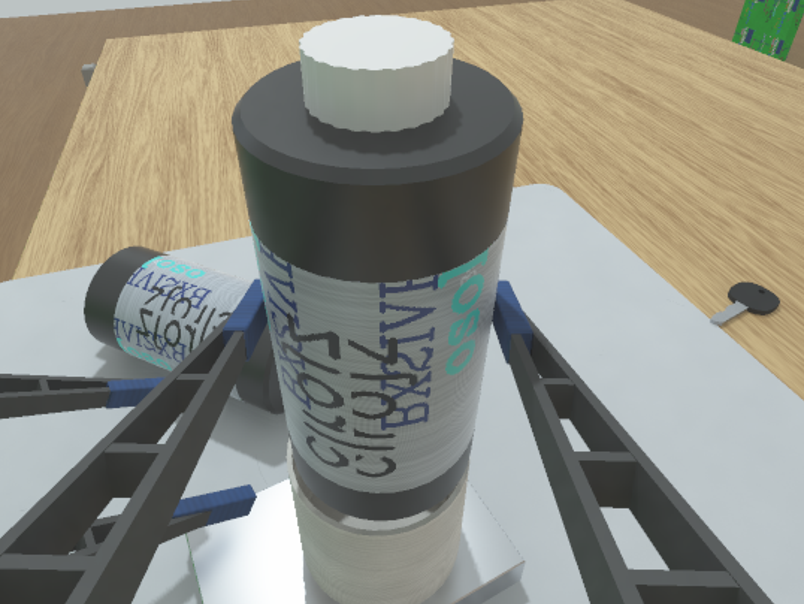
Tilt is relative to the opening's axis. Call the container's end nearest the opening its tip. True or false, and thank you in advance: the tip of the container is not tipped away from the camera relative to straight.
False
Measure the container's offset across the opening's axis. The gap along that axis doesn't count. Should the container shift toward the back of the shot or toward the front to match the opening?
Toward the back
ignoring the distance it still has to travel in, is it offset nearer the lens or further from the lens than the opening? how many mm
nearer the lens, 5 mm
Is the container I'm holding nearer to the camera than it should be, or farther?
It's nearer than it should be.
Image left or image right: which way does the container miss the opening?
Image right
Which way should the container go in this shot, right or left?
It should go left.
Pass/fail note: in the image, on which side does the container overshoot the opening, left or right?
Right
